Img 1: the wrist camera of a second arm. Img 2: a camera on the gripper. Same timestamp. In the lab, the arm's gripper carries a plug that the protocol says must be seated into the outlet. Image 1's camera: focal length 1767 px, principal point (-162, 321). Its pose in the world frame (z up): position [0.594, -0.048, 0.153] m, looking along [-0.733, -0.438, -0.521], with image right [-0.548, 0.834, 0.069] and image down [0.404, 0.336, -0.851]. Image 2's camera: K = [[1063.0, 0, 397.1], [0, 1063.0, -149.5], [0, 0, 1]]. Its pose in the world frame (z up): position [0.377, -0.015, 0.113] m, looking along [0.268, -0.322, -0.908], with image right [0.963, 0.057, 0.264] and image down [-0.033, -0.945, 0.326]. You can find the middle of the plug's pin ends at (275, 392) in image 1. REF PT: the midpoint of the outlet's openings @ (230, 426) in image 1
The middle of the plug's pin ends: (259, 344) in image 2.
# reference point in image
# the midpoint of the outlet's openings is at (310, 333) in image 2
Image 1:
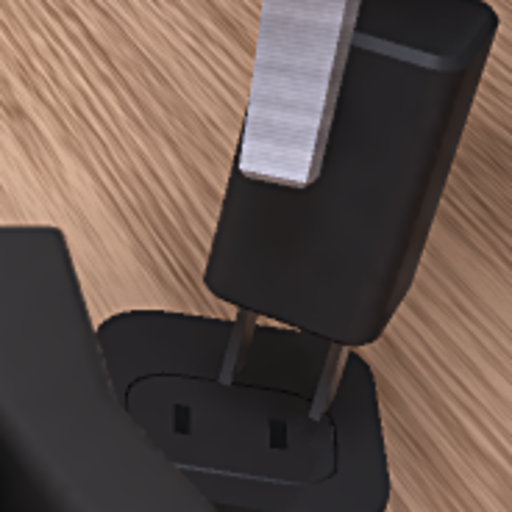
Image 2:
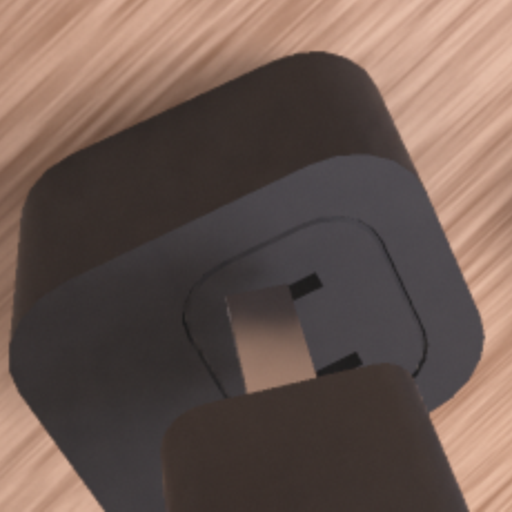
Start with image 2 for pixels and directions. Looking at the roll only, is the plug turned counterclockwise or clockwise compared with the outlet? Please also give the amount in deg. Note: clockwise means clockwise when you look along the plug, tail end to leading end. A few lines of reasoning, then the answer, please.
Across its leading end, its midline runs from (229, 351) to (289, 337)
Matched to the outlet, that would run from (231, 359) to (287, 329)
So it's rolled about 20° clockwise
So: clockwise, 20°
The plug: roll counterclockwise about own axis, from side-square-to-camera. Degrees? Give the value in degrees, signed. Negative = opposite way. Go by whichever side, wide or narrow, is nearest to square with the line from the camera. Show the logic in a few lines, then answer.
Across its leading end, its midline runs from (229, 351) to (289, 337)
Square to the camera, that would run from (229, 354) to (288, 334)
So it's rolled about 9° clockwise
So: -9
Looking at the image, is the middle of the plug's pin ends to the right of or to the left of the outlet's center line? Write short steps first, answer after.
Leading end at (259, 344), outlet at (310, 333)
Gap along the axis ≈ 3.6 mm
Pushed straight in, it lands at (254, 319)
Its miss has a component of 51.7 px left
Scale that way ≈ 9.44 px/mm
Offset = 51.7 / 9.44 = 5.5 mm
So: left
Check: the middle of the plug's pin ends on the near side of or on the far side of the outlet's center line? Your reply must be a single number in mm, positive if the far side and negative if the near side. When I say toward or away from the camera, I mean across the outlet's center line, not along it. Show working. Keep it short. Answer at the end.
Image 2: leading end at (259, 344), outlet at (310, 333)
Image 1: leading end at (275, 392), outlet at (230, 426)
Let g be the gap along the axis, d the offset away from image 2's camera, and s the offset to the right in image 2
s ≈ -5.5 mm
In image 2 it looks -0.7 mm out along the axis: 0.7 g + 0.71 d + 0.02 s = -0.7
In image 1 it looks 4.8 mm across the axis (right is positive): -1.0 d - 0.08 s = 4.8
Solving: g = 3.6 mm, d = -4.4 mm
So: -4.4
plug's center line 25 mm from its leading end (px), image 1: (321, 236)
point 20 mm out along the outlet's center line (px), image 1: (259, 299)
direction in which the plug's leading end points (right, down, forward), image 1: [-0.10, 0.82, 0.56]
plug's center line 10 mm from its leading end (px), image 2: (277, 417)
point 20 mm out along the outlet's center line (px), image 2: (351, 493)
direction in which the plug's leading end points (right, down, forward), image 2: [-0.29, -0.28, 0.91]
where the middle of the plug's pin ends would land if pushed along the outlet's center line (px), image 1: (269, 414)
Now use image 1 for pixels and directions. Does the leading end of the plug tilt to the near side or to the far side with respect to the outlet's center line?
far side
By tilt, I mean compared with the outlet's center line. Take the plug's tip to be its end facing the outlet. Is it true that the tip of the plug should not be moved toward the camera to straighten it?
No
